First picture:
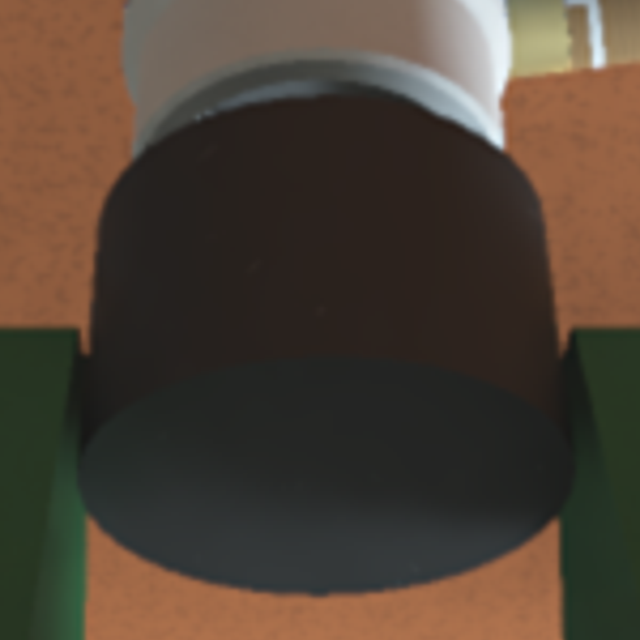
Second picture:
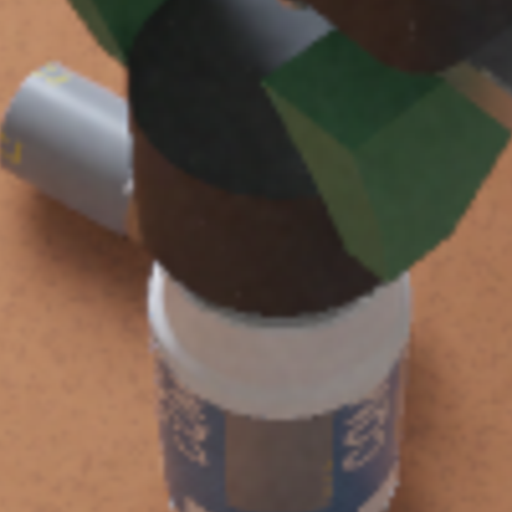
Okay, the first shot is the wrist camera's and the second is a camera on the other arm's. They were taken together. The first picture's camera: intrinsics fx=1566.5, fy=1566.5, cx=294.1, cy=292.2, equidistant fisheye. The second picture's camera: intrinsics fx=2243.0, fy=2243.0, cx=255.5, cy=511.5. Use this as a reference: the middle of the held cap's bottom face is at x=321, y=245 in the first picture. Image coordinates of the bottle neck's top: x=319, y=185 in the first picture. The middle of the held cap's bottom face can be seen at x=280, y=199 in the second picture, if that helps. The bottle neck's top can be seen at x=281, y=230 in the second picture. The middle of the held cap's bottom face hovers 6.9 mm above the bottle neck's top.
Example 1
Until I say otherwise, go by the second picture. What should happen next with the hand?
It's lined up and straight, so push it straight on.
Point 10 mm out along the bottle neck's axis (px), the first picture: x=320, y=272
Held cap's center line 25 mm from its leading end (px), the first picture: x=326, y=491
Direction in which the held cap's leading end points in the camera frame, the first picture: [-0.01, -0.81, 0.58]
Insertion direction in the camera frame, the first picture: [-0.01, -0.81, 0.59]
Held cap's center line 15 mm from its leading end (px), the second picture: x=281, y=127
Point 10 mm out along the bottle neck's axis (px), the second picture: x=281, y=185
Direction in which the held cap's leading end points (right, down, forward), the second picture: [0.00, 0.51, 0.86]
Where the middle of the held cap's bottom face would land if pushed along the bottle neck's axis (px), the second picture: x=280, y=230
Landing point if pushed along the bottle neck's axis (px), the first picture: x=319, y=185
